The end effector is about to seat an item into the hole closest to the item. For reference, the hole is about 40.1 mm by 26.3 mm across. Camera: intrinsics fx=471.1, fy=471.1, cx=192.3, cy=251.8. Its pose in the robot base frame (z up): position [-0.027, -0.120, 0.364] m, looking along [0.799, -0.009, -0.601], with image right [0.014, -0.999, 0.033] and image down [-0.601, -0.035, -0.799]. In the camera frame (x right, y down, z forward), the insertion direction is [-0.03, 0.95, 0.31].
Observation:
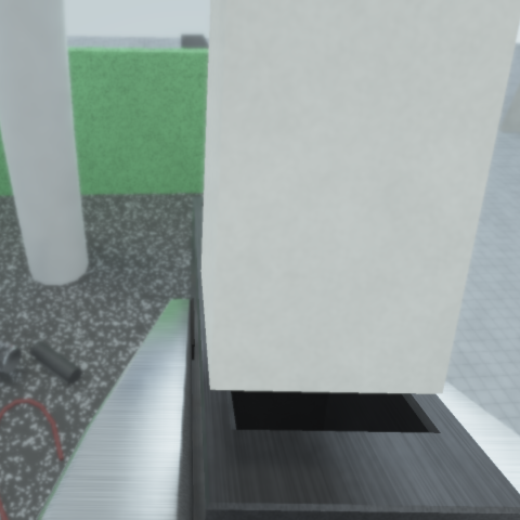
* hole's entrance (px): (300, 351)
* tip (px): (290, 316)
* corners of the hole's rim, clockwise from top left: (218, 302), (340, 305), (431, 428), (236, 425)
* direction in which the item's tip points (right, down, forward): [-0.03, 0.96, 0.29]
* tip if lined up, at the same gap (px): (306, 294)
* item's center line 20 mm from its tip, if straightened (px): (303, 184)
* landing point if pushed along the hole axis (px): (283, 378)
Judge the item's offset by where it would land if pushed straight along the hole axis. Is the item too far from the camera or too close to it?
Too close to the camera, by 9 mm.
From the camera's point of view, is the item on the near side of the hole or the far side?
The near side.
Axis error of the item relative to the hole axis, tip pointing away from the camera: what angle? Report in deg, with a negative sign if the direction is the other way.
-1
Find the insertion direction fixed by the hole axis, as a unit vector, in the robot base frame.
[-0.33, -0.01, -0.95]
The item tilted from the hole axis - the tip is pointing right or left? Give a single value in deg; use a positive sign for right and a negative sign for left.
0
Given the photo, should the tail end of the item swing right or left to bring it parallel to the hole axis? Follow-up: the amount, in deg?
0 degrees
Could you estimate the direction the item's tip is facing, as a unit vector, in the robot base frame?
[-0.34, -0.01, -0.94]
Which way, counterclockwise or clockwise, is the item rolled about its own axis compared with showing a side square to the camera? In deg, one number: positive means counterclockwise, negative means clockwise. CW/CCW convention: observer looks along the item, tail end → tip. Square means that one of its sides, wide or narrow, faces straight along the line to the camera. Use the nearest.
+14
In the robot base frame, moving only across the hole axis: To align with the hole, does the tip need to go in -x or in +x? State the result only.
+x
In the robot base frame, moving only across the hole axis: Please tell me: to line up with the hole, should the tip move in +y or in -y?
-y
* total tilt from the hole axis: 1 degree
